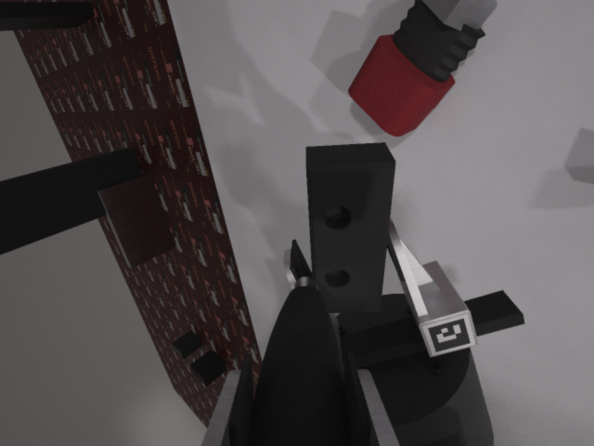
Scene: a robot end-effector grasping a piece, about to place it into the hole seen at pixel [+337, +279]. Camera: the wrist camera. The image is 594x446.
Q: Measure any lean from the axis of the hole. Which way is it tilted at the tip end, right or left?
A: right
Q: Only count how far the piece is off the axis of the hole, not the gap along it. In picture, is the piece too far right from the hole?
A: No
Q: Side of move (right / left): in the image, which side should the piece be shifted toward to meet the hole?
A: Right
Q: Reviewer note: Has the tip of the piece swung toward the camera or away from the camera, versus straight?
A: The tip has swung 3° toward the camera.
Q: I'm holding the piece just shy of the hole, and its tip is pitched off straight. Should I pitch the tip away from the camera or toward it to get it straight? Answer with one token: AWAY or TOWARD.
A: AWAY
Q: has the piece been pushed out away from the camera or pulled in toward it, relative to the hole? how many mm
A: pulled in toward the camera, 1.3 mm
